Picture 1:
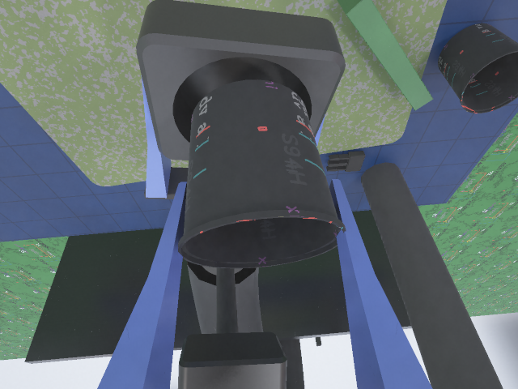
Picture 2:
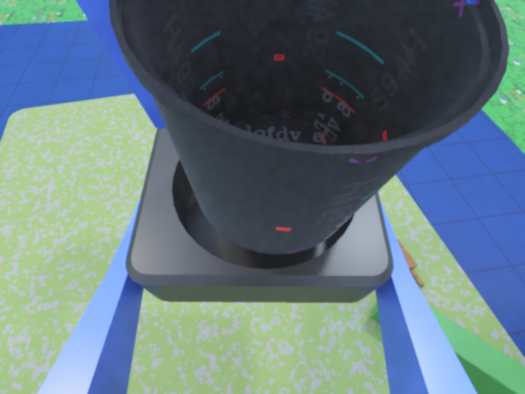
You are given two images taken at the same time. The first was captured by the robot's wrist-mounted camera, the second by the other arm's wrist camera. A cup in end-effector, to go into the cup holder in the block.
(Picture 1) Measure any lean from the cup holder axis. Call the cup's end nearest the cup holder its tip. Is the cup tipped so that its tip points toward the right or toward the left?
Its tip points toward the left.
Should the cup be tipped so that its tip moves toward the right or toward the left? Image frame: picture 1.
Its tip should move toward the right.
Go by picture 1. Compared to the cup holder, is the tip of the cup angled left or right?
Left.
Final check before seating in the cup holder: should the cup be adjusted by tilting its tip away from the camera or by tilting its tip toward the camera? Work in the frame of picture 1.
It should be adjusted by tilting its tip 5° away from the camera.
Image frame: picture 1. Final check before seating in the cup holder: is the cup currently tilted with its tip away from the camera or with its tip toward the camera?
It is tilted with its tip 5° toward the camera.
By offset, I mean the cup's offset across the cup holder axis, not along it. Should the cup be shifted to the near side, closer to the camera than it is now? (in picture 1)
Yes
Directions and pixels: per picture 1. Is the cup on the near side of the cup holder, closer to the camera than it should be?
No
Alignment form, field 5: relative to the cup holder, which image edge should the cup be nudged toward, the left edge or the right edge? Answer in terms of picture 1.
Left edge
